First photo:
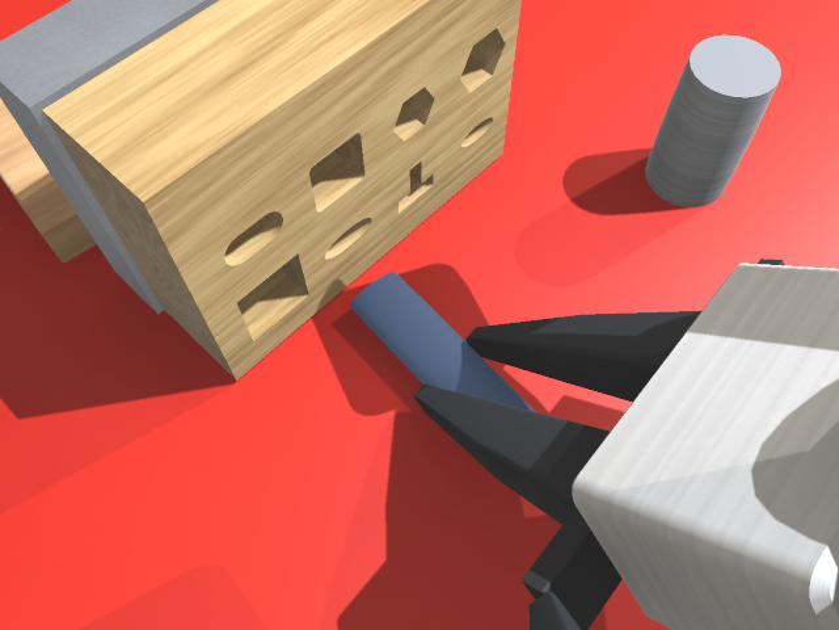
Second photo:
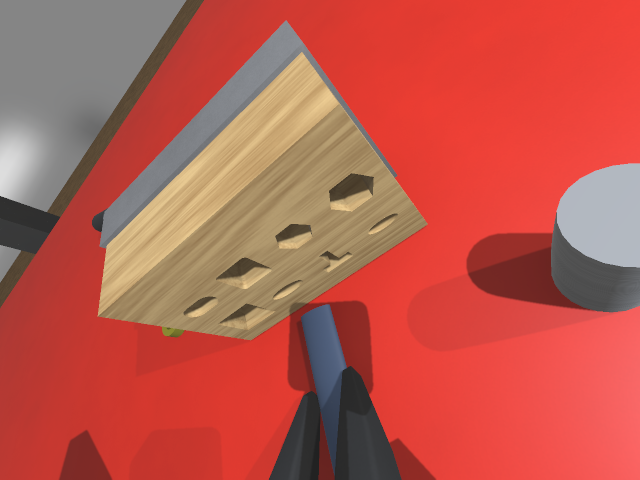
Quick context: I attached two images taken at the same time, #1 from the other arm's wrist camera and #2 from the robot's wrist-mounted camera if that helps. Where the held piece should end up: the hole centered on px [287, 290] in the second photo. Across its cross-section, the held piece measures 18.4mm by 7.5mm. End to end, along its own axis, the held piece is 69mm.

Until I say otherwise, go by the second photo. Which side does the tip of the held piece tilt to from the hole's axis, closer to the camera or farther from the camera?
Closer
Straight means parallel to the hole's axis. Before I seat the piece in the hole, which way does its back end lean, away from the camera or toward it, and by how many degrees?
Away from the camera, by 3 degrees.
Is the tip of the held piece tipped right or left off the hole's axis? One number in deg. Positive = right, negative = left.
5
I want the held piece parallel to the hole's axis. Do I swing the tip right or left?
Left
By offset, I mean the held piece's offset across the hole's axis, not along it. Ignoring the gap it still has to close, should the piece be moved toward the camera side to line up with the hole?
Yes
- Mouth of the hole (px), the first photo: (348, 238)
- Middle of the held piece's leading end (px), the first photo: (373, 289)
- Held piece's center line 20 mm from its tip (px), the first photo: (415, 332)
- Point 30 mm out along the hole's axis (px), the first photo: (423, 298)
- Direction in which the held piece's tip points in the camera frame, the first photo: [-0.65, -0.66, 0.38]
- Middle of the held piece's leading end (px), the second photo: (315, 311)
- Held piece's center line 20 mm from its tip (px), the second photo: (324, 349)
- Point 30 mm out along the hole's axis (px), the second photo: (304, 348)
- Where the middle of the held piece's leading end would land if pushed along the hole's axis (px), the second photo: (310, 298)
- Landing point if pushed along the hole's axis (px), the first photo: (355, 274)
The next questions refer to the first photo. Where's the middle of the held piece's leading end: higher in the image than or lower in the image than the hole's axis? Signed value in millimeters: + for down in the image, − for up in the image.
7
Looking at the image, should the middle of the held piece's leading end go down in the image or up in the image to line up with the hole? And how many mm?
7 mm up
